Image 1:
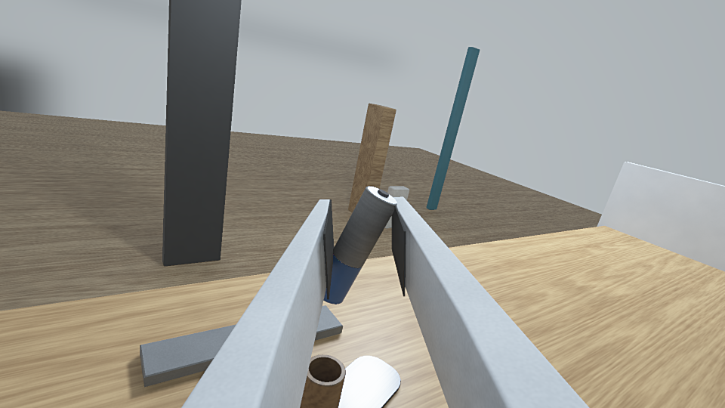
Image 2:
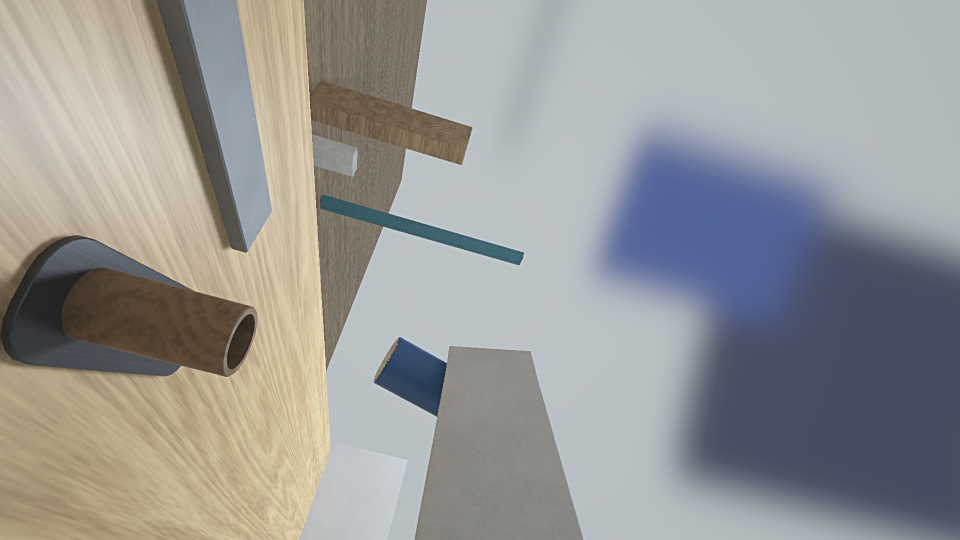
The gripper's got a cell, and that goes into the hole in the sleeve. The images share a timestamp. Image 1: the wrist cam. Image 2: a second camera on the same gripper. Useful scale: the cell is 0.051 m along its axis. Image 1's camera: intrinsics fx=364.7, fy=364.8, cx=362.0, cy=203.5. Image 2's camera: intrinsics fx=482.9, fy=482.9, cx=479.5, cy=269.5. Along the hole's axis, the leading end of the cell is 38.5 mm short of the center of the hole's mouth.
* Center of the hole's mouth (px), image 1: (325, 369)
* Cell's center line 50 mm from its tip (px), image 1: (382, 194)
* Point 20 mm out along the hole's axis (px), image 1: (332, 333)
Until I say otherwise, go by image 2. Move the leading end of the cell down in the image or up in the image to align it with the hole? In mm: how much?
Down, 5.2 mm
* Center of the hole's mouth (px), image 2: (241, 341)
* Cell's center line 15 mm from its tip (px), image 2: (432, 384)
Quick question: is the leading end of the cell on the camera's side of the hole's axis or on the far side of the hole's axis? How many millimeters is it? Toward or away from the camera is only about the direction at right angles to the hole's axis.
Camera's side, 1.3 mm
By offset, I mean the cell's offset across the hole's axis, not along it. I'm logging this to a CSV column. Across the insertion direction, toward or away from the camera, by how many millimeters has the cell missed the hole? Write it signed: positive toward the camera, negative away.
1.3
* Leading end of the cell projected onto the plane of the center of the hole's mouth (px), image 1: (314, 364)
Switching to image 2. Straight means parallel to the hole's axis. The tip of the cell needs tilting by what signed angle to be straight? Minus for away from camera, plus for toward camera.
-8°
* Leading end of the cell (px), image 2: (386, 358)
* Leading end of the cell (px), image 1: (328, 293)
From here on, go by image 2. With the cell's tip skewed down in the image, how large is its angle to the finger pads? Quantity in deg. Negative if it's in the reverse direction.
-28
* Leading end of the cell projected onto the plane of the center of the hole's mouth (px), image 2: (246, 322)
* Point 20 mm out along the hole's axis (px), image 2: (314, 360)
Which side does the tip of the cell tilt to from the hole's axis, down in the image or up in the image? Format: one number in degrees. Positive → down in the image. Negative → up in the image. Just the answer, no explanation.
-14
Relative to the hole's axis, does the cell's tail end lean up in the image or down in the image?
Down
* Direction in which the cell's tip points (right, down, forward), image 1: [-0.45, 0.85, 0.28]
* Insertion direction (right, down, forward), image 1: [-0.19, 0.93, 0.30]
